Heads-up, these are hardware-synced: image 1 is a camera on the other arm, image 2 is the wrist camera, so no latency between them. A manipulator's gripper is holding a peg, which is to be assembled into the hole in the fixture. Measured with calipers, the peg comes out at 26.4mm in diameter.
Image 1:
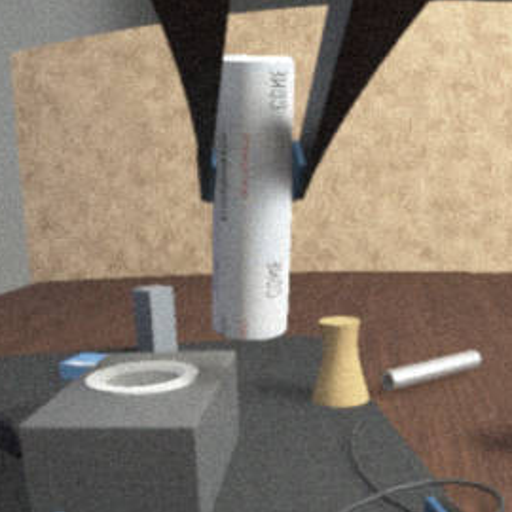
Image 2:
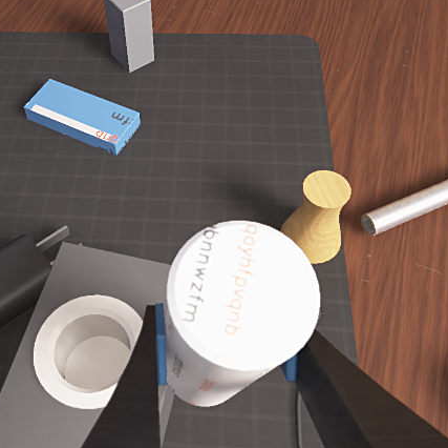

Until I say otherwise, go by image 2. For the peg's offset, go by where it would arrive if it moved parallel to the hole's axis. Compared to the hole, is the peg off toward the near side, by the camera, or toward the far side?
Toward the near side, 19.5 mm.
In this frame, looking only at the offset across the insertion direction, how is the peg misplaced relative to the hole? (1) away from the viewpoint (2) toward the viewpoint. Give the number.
2
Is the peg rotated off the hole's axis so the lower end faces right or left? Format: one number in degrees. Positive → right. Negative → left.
0
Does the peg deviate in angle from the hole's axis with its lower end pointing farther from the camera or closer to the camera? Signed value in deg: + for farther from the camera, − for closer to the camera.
12
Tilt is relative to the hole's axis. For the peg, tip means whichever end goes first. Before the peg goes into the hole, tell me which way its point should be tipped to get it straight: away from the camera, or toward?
Toward
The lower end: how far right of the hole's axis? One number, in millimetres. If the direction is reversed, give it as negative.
36.8
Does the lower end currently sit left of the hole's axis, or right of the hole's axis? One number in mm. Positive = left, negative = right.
-36.8
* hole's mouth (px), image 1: (141, 375)
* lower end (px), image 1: (249, 328)
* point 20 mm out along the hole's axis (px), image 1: (137, 323)
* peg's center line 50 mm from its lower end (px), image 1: (251, 190)
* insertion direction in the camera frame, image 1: [0.08, 0.95, 0.29]
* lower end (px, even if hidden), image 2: (203, 364)
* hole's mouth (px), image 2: (91, 348)
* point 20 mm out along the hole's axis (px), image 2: (82, 327)
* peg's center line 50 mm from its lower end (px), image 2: (218, 336)
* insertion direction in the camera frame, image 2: [0.05, 0.56, 0.83]
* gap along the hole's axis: 17.0 mm
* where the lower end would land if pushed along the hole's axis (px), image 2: (201, 380)
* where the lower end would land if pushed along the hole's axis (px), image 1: (251, 374)
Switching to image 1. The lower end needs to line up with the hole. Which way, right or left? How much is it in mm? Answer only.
left, 40.5 mm
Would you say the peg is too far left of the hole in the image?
No
